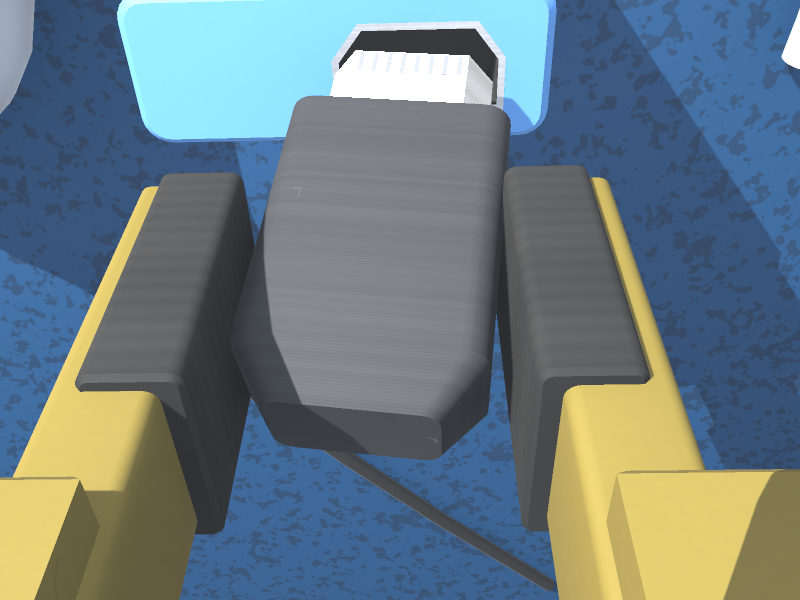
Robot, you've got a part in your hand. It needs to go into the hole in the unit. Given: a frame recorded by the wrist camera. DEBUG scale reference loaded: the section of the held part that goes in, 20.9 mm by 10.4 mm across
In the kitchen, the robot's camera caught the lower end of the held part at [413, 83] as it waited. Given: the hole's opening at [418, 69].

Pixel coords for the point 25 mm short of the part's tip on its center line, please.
[388, 230]

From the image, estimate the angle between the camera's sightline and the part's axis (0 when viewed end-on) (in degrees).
43

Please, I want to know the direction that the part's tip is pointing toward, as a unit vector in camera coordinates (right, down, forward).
[0.13, -0.83, 0.55]

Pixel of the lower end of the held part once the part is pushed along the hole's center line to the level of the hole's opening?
[413, 73]

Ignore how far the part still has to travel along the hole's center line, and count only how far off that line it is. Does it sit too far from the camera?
Yes.

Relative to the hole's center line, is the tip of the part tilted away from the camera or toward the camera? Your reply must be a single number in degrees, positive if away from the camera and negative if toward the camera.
-17

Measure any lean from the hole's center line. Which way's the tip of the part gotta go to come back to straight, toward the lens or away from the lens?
Away

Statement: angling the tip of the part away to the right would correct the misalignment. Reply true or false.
false
